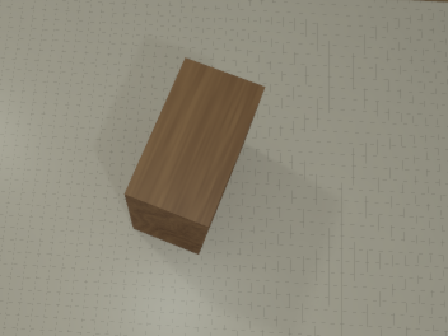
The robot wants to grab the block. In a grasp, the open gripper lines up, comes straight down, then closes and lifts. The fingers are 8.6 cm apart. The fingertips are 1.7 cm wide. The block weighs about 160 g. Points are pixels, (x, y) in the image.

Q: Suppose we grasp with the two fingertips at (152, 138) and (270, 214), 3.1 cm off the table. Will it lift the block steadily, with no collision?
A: Yes
